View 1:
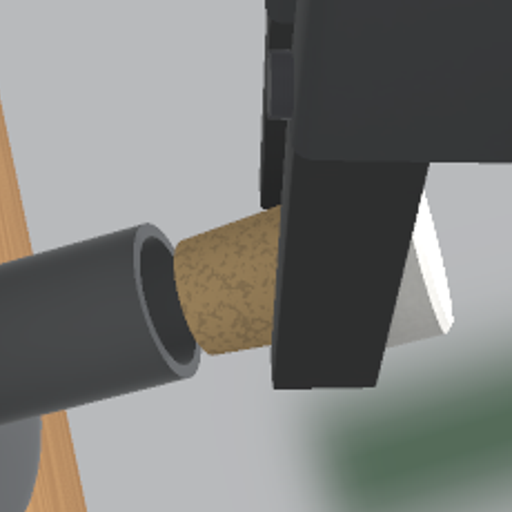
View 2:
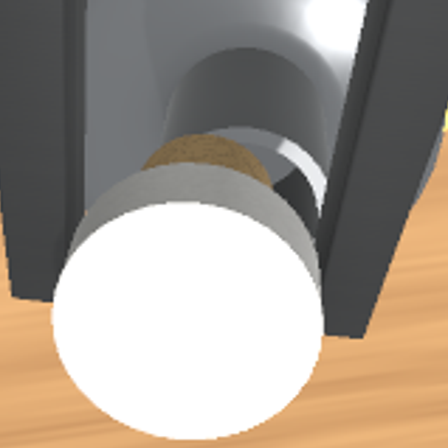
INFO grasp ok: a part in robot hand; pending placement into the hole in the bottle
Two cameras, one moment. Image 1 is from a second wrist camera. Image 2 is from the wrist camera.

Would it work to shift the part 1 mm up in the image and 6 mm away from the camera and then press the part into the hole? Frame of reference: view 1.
Yes. It's already straight, so go ahead.
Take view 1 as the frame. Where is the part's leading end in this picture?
(198, 297)
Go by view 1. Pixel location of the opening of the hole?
(169, 300)
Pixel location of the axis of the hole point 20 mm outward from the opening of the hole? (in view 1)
(305, 264)
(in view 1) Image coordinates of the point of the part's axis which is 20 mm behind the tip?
(342, 259)
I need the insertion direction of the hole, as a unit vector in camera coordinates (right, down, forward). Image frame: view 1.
[-0.96, 0.24, 0.15]
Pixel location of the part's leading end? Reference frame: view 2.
(204, 200)
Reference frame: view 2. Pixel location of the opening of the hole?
(240, 215)
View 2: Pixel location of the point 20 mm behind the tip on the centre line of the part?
(194, 277)
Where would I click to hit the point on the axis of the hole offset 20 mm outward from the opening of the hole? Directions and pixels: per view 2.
(236, 291)
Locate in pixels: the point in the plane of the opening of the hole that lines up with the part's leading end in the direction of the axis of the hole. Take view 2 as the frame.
(206, 179)
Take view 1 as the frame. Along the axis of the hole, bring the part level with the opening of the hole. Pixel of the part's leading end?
(156, 309)
